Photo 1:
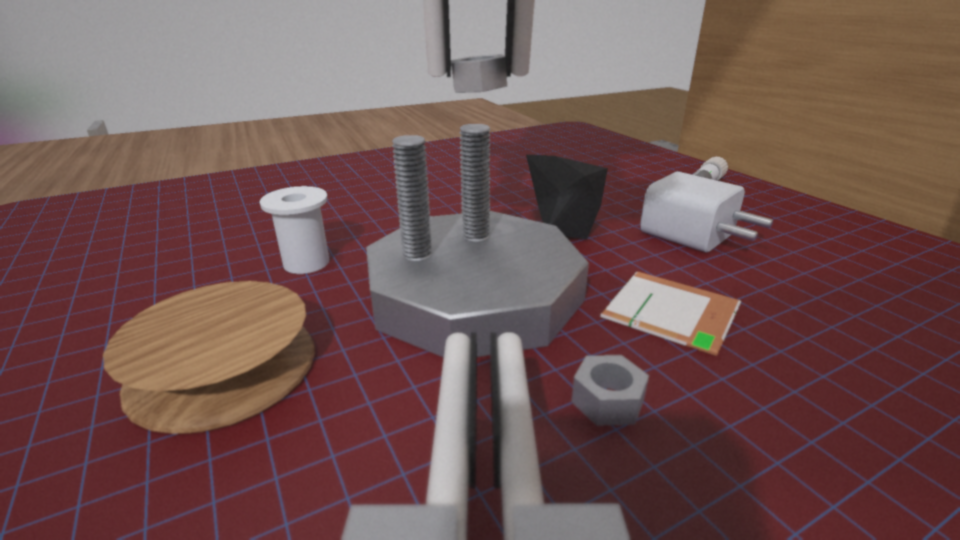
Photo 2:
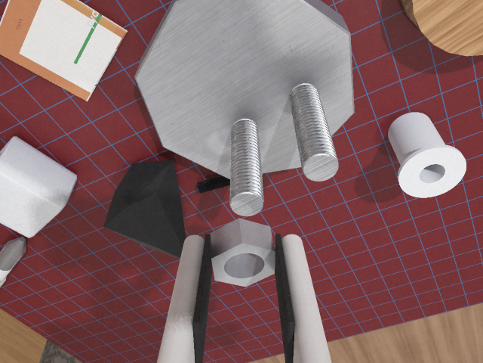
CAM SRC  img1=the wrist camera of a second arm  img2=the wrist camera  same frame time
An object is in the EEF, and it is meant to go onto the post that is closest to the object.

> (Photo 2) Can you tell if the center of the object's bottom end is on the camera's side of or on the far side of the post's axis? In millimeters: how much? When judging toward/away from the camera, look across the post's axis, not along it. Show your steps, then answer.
Photo 2: leading end at (240, 240), post at (246, 205)
Photo 1: leading end at (480, 87), post at (474, 127)
Let g be the gap along the axis, d the offset away from photo 2's camera, and s the offset to the right in photo 2
s ≈ -2.2 mm
In photo 2 it looks 11.4 mm out along the axis: 0.69 g + 0.72 d + 0.01 s = 11.4
In photo 1 it looks 14.1 mm out along the axis: 0.97 g + 0.24 d - 0.01 s = 14.1
Solving: g = 13.9 mm, d = 2.6 mm
=> far side, 2.6 mm
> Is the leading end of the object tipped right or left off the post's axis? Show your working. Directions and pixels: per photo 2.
Leading end at (240, 240)
10 mm back along its center line: (244, 265)
If it were straight, that would be at (241, 265)
The difference has a component of 3.1 px right
At about 3.25 px/mm, that's 3.1 / 3.25 = 1.0 mm
Its rear end leans asin(1.0 / 10) = 6° that way, so its leading end points left
=> left
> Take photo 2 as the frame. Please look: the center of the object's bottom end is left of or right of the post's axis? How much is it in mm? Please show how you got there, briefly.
Leading end at (240, 240), post at (246, 205)
Gap along the axis ≈ 13.9 mm
Pushed straight on, it lands at (240, 210)
Its miss has a component of 6.4 px left
Scale that way ≈ 2.89 px/mm
Offset = 6.4 / 2.89 = 2.2 mm
=> left, 2.2 mm
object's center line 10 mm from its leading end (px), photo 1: (477, 58)
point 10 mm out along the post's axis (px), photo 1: (474, 100)
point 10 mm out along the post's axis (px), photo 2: (247, 226)
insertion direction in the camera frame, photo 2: [-0.01, -0.65, 0.76]
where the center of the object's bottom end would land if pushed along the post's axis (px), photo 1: (480, 125)
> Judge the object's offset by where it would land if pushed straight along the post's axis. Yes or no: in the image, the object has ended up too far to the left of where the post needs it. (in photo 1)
No
